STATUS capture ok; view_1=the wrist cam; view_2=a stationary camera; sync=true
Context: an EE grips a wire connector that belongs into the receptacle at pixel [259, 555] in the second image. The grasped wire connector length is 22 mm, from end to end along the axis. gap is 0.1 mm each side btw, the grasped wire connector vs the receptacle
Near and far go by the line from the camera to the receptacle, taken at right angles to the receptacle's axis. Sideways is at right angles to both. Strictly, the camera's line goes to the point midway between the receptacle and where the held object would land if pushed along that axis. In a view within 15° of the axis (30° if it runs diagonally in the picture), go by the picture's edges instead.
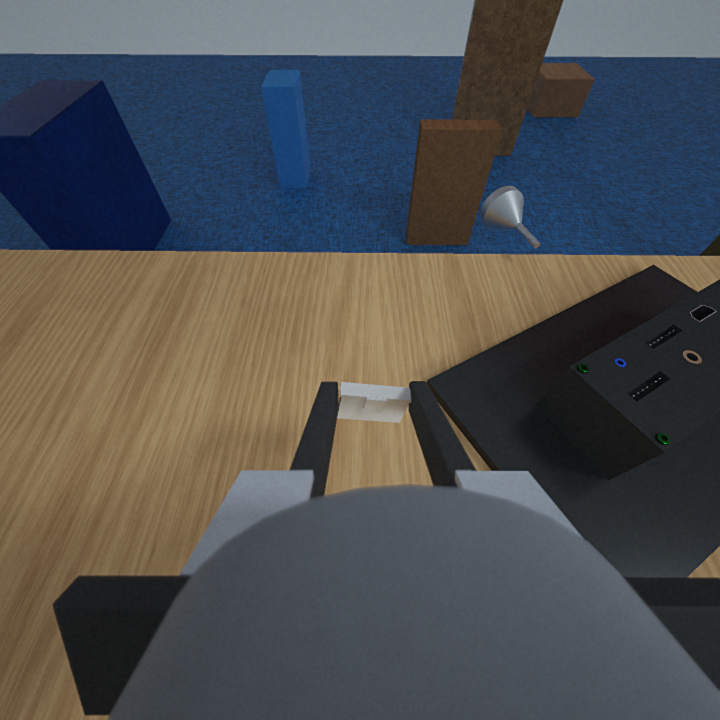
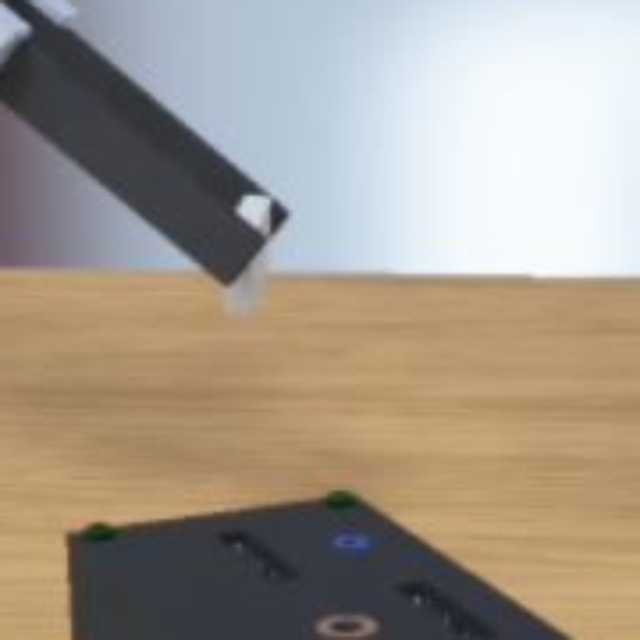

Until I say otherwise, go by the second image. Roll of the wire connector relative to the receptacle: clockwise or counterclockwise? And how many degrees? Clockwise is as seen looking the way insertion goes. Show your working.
Across its bottom, its midline runs from [235, 290] to [259, 292]
Matched to the receptacle, that would run from [235, 293] to [258, 290]
So it's rolled about 30° clockwise
=> 30° clockwise
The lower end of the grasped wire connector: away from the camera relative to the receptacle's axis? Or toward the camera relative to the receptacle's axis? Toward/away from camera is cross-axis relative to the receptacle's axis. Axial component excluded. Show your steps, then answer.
The second image: bottom at [247, 291], receptacle at [259, 555]
The first image: bottom at [368, 415], receptacle at [648, 385]
Let g be the gap along the axis, d the offset away from the second image's camera, and s the offset to the right in the second image
s ≈ -1.3 mm
In the second image it looks 72.5 mm out along the axis: 0.95 g + 0.32 d = 72.5
In the first image it looks -92.3 mm out along the axis: 0.76 g - 0.61 d + 0.25 s = -92.3
Solving: g = 18.0 mm, d = 173.2 mm
=> away
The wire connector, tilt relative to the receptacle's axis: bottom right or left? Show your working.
Bottom at [247, 291]
20 mm back along its center line: [249, 222]
If it were straight, that would be at [245, 219]
The difference has a component of 3.6 px right
At about 3.68 px/mm, that's 3.6 / 3.68 = 1.0 mm
Its back end leans asin(1.0 / 20) = 3° that way, so its bottom points left
=> left
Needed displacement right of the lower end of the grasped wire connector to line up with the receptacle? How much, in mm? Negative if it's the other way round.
1.3
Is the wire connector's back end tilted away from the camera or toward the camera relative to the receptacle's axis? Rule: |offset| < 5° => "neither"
toward
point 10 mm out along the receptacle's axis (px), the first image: [660, 377]
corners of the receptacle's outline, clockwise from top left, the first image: [626, 392], [660, 370], [670, 378], [636, 401]
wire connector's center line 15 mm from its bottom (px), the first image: [373, 399]
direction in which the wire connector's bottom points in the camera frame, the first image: [-0.15, 0.63, 0.76]
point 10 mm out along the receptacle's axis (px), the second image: [258, 507]
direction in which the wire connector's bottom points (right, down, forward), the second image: [-0.05, 0.91, 0.42]
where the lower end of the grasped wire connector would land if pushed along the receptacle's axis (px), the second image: [248, 356]
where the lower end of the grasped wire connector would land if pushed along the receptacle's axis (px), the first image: [367, 429]
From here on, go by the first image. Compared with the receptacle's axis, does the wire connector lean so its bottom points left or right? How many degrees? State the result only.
3° left
